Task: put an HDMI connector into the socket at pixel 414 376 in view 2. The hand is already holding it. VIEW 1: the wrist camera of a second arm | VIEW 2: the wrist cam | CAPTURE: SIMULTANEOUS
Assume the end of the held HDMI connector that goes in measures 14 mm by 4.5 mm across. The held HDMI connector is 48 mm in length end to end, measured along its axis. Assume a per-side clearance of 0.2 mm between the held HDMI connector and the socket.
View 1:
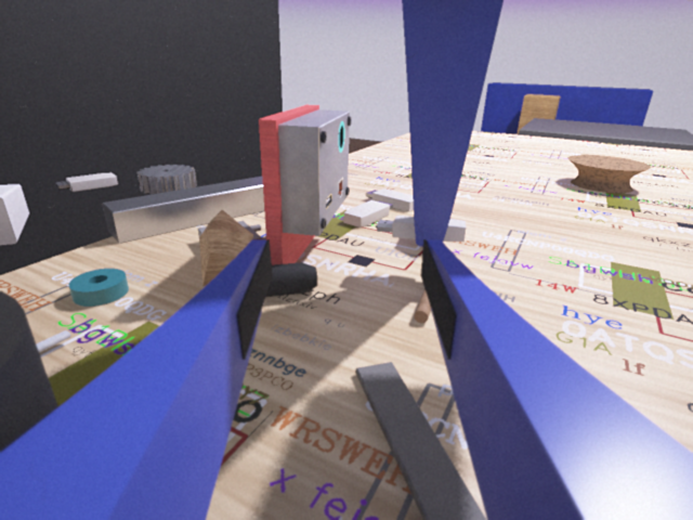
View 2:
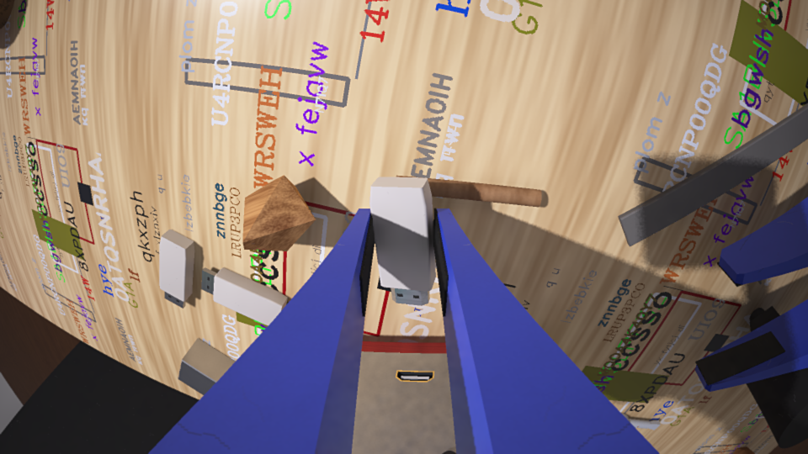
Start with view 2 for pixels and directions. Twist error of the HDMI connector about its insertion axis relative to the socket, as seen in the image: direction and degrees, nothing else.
clockwise 7.9°
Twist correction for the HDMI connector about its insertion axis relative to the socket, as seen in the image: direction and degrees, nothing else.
counterclockwise 7.9°
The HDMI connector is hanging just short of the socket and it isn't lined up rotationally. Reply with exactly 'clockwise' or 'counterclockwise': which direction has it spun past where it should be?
clockwise
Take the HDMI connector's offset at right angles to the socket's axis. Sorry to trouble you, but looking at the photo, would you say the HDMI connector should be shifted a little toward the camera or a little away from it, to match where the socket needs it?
toward
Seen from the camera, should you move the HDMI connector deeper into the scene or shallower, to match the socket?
Shallower
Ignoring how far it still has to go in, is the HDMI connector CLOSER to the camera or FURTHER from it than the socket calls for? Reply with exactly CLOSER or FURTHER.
FURTHER
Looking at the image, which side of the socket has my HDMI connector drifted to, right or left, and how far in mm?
Right, 2 mm
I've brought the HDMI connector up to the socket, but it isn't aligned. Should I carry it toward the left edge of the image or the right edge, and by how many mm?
The left edge, 2 mm
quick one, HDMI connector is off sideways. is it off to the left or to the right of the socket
to the right
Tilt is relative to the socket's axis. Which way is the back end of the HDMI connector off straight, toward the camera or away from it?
Toward the camera, by 1.9°.
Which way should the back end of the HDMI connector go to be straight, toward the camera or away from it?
Away from the camera, by 1.9°.
